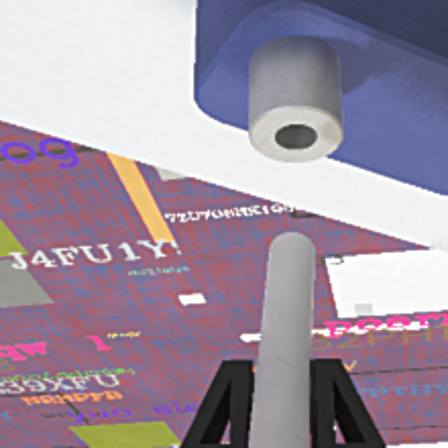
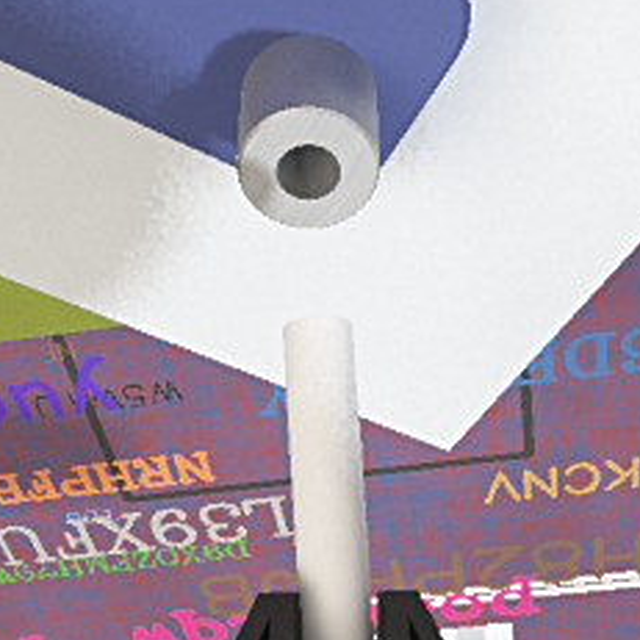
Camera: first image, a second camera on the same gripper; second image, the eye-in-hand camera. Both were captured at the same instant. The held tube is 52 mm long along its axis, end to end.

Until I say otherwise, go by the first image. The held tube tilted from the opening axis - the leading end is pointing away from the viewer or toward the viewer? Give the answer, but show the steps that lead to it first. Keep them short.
If it were straight, the held tube would be seen about 61° from end-on
It's seen about 32° from end-on
Its back end leans 61 - 32 = 29° toward the viewer, so its leading end points away from the viewer
Answer: Away
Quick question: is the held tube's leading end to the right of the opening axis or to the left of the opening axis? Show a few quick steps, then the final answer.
Leading end at [292, 251], opening at [296, 137]
Gap along the axis ≈ 23.4 mm
Pushed straight in, it lands at [290, 129]
Its miss has a component of 5.7 px to the left
Scale that way ≈ 5.94 px/mm
Offset = 5.7 / 5.94 = 1.0 mm
Answer: Left
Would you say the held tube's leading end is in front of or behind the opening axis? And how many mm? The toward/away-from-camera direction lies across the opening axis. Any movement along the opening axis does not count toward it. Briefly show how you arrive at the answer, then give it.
The first image: leading end at [292, 251], opening at [296, 137]
The second image: leading end at [317, 327], opening at [308, 172]
Let g be the gap along the axis, d the offset away from the first image's camera, and s the offset to the right in the first image
s ≈ -1.0 mm
In the first image it looks 17.6 mm out along the axis: 0.81 g + 0.59 d = 17.6
In the second image it looks 15.1 mm out along the axis: 0.58 g - 0.82 d + 0.04 s = 15.1
Solving: g = 23.2 mm, d = -2.0 mm
Answer: 2.0 mm in front
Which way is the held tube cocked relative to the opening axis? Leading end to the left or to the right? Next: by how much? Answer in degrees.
3° right
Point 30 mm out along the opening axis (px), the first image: [299, 295]
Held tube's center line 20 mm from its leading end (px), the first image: [286, 327]
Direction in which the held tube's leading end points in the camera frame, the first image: [0.06, -0.59, 0.80]
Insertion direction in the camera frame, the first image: [0.00, -0.91, 0.42]
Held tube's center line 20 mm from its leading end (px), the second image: [330, 519]
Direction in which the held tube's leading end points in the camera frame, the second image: [-0.06, -0.98, 0.17]
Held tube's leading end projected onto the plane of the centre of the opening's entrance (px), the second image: [317, 188]
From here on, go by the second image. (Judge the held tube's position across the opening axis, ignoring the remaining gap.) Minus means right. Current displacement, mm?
-1.0 mm
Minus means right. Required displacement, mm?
1.0 mm
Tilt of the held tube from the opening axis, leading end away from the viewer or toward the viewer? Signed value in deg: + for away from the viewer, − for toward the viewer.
-29
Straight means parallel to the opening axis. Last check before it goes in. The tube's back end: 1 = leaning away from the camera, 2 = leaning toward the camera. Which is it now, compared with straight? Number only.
1
